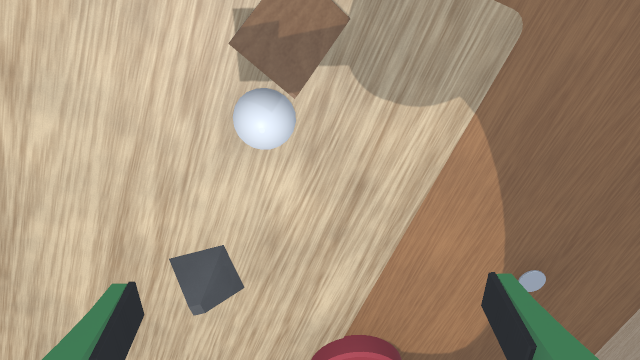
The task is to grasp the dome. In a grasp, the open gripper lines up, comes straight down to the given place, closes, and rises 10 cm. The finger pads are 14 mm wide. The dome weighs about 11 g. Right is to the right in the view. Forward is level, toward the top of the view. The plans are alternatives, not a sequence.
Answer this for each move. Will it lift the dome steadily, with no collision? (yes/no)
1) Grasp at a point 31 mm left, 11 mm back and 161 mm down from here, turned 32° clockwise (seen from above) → no
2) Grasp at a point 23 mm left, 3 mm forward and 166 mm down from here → no
